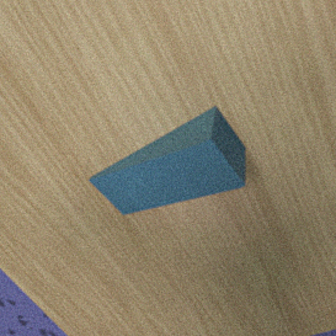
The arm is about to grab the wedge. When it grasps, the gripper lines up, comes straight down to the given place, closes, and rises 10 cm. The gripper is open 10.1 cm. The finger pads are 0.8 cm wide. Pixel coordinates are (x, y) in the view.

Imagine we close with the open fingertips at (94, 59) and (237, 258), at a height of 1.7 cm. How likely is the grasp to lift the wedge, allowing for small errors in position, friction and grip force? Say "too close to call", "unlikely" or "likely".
likely
